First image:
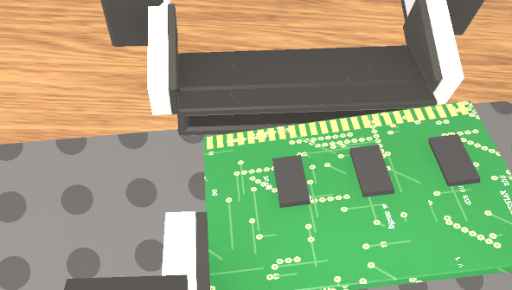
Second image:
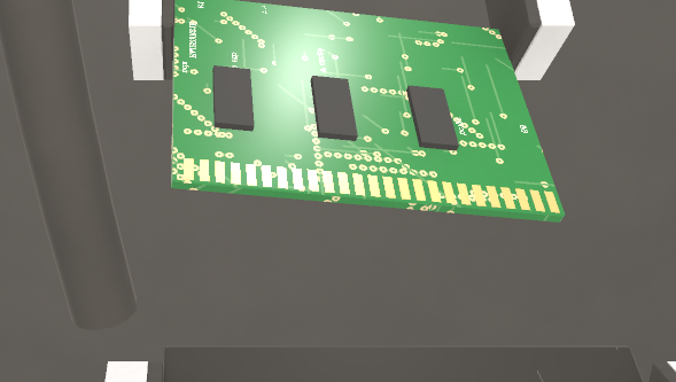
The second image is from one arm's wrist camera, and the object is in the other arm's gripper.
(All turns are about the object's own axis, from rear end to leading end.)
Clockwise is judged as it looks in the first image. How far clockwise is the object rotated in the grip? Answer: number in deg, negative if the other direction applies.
-8
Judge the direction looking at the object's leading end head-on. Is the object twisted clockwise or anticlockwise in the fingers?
Clockwise
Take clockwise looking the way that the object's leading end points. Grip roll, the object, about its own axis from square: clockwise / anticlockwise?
Anticlockwise
